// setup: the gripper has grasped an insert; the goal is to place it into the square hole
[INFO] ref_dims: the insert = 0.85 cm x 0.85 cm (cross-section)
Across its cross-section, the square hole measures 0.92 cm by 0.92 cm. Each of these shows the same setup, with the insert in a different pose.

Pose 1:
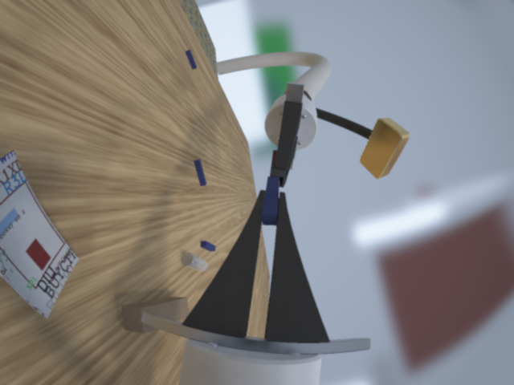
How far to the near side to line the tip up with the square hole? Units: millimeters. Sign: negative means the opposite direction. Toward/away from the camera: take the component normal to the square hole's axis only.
-3.3
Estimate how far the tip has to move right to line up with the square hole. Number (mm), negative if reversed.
2.5
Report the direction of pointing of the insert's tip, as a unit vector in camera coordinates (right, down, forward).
[0.11, -0.57, 0.81]

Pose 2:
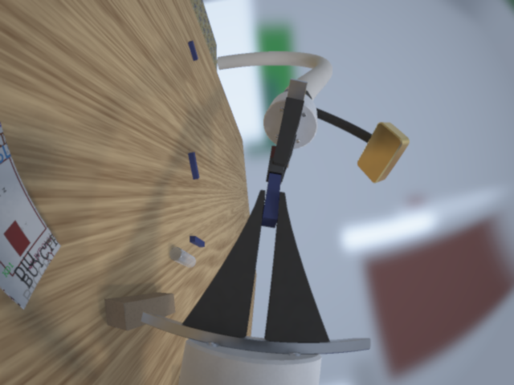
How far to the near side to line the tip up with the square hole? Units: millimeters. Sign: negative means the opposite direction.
0.1
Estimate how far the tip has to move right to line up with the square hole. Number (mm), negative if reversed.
0.0
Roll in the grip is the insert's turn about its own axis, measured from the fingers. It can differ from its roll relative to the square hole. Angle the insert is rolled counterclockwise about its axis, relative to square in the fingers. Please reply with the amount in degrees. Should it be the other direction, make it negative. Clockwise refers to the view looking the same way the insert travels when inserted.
-5
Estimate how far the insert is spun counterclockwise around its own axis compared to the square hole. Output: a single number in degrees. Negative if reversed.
0
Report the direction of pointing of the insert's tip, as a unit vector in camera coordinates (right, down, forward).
[0.13, -0.67, 0.73]

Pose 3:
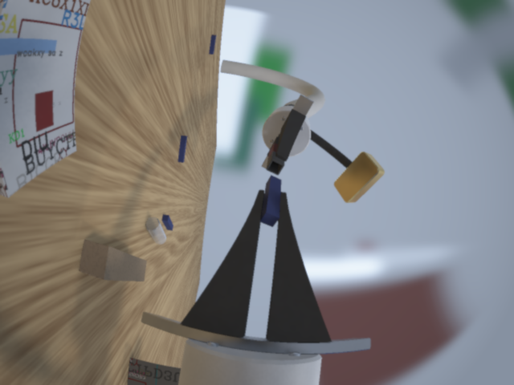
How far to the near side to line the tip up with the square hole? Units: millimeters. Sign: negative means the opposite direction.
-0.1
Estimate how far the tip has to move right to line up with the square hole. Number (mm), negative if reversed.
0.2
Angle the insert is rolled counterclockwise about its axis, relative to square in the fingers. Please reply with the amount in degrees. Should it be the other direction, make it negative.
-22
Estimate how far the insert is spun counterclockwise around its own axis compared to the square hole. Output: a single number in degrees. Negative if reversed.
0
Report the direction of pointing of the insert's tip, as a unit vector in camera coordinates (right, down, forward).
[0.11, -0.57, 0.81]

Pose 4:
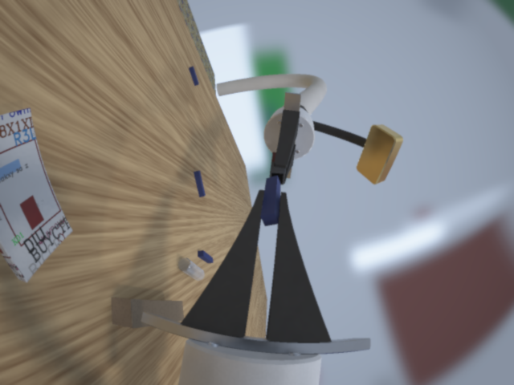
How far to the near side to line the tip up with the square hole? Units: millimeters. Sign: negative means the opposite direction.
-2.5
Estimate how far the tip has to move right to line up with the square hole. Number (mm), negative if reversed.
2.3
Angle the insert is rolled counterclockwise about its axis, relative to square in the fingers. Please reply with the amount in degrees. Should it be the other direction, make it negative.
22
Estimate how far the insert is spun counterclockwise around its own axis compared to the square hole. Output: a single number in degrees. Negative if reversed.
22
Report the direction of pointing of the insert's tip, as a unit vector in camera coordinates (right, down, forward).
[0.11, -0.57, 0.81]
